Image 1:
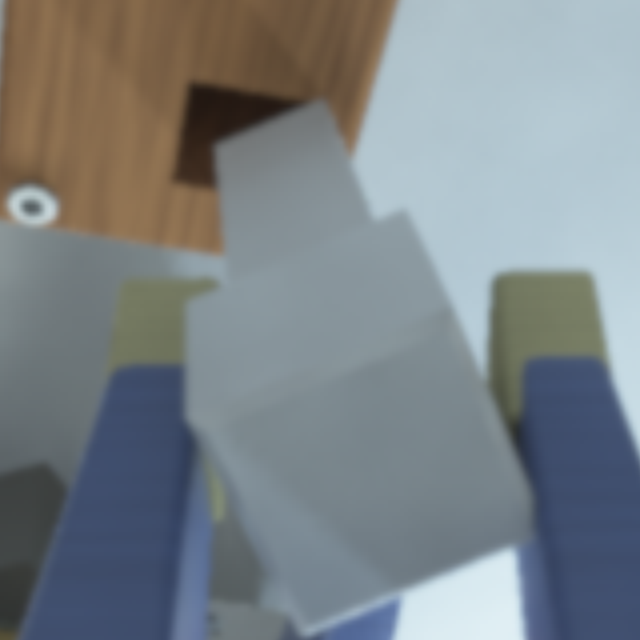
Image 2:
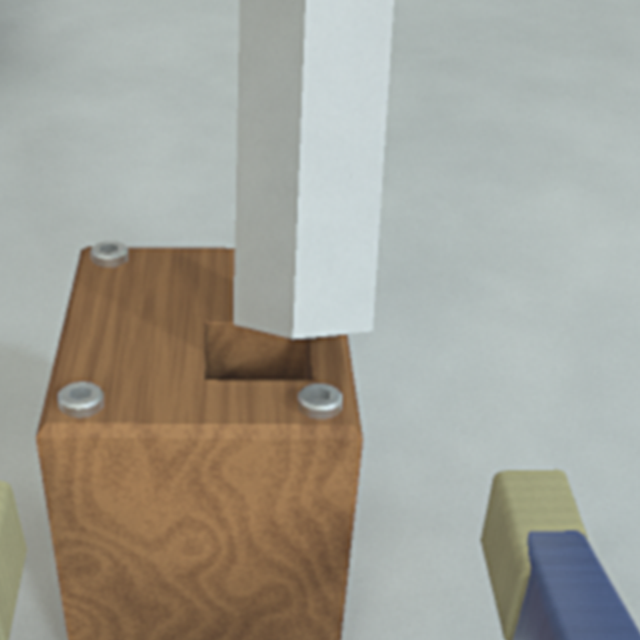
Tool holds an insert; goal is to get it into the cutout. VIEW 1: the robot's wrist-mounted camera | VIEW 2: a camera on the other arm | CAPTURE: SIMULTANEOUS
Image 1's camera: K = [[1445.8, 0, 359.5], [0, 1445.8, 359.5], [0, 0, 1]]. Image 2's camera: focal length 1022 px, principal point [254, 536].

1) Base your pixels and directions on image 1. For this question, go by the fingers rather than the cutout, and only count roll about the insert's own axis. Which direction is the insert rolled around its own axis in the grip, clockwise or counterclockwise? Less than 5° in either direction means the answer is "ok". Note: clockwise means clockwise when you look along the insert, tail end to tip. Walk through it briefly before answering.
Across its tip, its midline runs from [239, 198] to [347, 151]
Square in the fingers, that would run from [234, 177] to [351, 171]
So it's rolled about 21° counterclockwise
Answer: Counterclockwise
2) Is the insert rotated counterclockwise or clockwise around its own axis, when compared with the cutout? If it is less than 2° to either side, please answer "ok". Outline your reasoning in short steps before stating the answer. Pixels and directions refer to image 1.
Across its tip, its midline runs from [239, 198] to [347, 151]
Matched to the cutout, that would run from [234, 164] to [350, 184]
So it's rolled about 34° counterclockwise
Answer: Counterclockwise
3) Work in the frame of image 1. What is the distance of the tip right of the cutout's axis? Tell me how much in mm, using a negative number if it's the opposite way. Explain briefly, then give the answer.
Tip at [293, 174], cutout at [243, 144]
Gap along the axis ≈ 3.8 mm
Pushed straight in, it lands at [293, 154]
Its miss has a component of 51.1 px right
Scale that way ≈ 8.41 px/mm
Offset = 51.1 / 8.41 = 6.1 mm
Answer: +6.1
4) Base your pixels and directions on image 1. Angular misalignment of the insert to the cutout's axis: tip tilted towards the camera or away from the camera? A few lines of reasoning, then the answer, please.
If it were straight, the insert would be seen about 38° from end-on
It's seen about 16° from end-on
Its tail end leans 38 - 16 = 22° towards the camera, so its tip points away from the camera
Answer: Away
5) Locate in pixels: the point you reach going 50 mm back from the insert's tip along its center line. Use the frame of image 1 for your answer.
[335, 334]
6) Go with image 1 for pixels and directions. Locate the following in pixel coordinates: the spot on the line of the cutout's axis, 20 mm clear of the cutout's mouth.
[235, 254]
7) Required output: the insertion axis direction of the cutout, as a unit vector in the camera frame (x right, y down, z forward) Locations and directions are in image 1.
[-0.01, -0.71, 0.71]
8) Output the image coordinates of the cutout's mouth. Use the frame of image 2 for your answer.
[257, 350]
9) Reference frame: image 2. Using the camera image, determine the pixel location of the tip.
[302, 327]
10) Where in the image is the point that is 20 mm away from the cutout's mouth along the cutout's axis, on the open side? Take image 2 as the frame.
[260, 217]
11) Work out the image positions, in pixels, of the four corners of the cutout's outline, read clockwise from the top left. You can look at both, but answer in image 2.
[206, 322], [307, 323], [313, 380], [204, 379]
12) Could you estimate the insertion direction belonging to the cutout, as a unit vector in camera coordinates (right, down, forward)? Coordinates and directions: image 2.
[-0.02, 0.74, 0.68]
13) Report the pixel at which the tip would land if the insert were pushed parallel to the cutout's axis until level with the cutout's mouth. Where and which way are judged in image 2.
[301, 351]
